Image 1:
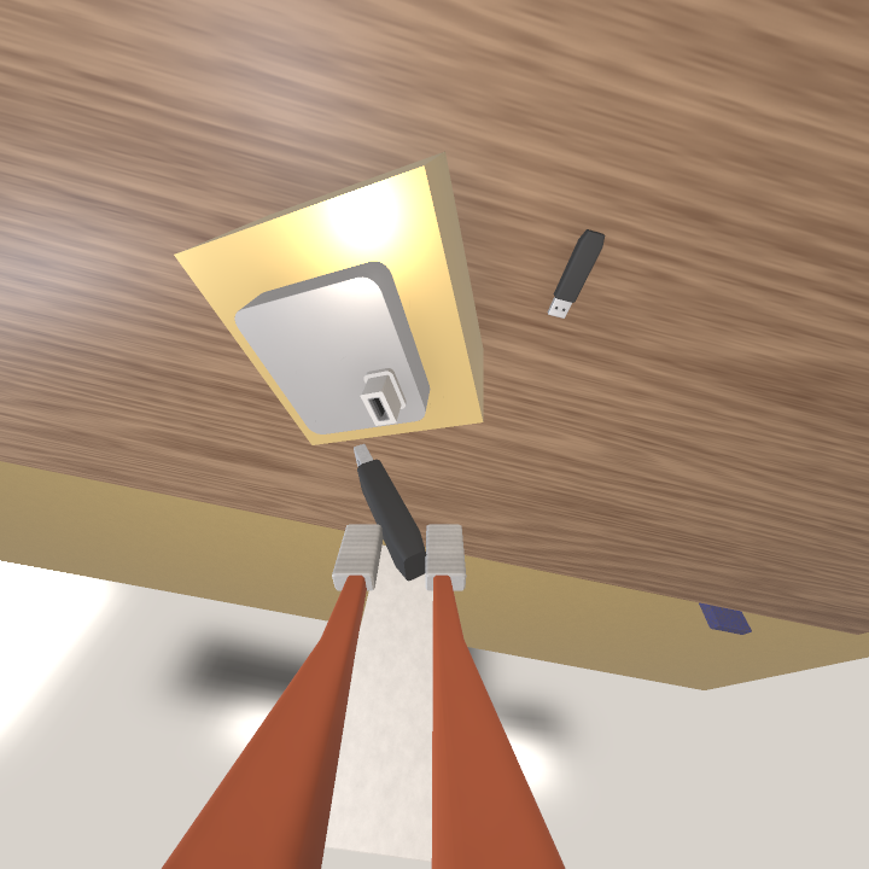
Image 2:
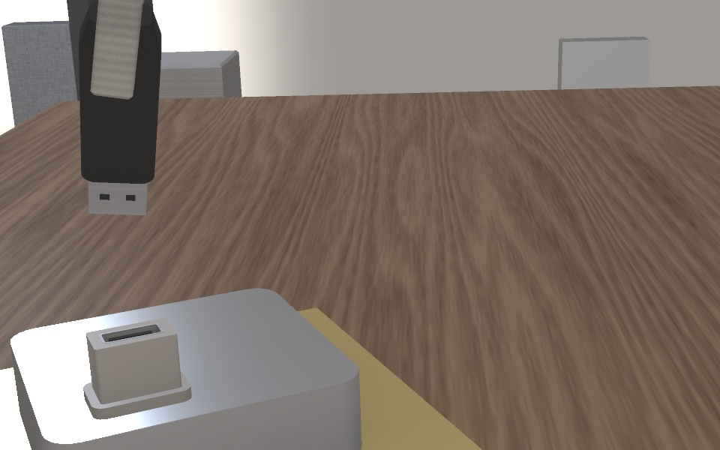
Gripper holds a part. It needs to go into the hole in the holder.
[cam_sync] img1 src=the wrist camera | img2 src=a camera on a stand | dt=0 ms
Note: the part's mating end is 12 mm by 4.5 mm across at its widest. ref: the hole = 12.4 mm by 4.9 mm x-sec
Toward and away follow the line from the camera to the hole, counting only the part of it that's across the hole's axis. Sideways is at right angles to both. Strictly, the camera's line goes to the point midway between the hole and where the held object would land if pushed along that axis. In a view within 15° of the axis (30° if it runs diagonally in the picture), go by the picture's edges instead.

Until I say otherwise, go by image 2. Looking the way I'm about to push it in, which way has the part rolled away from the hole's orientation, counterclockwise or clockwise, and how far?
Clockwise, 14.9°.
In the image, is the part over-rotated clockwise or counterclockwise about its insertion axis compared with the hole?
clockwise
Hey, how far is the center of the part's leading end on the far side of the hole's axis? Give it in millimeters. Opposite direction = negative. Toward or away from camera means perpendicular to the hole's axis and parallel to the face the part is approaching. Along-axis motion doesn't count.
0
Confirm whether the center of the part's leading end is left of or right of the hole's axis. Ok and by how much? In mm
0 mm
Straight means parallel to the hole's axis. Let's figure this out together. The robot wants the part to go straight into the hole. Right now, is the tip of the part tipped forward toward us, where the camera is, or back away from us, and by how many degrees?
Back away from us, 33.3 degrees.
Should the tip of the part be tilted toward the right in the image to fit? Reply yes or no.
yes
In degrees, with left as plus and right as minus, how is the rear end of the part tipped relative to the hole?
-4.6°
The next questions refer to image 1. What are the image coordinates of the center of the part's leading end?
[361, 457]
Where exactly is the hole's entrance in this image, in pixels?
[378, 409]
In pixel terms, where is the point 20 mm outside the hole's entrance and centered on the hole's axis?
[367, 440]
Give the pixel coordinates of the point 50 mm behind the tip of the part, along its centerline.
[413, 560]
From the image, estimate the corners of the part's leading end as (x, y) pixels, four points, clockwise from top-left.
[353, 446], [364, 443], [369, 466], [358, 470]
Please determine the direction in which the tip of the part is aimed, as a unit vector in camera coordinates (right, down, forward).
[-0.45, -0.51, 0.73]
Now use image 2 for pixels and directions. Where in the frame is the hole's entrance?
[131, 333]
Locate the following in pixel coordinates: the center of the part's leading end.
[117, 207]
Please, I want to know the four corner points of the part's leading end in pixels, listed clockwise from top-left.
[89, 198], [146, 200], [146, 216], [88, 214]
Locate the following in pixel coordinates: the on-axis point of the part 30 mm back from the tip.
[119, 104]
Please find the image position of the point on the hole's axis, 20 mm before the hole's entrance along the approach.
[122, 248]
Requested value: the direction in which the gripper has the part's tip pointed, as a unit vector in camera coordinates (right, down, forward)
[-0.19, 0.65, 0.74]
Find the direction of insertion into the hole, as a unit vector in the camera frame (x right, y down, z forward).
[0.03, 0.95, 0.30]
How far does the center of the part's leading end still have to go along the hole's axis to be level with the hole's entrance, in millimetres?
29 mm
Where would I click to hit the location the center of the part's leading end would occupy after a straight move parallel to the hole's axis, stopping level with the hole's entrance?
[130, 333]
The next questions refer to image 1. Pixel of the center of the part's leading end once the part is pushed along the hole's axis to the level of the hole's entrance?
[378, 409]
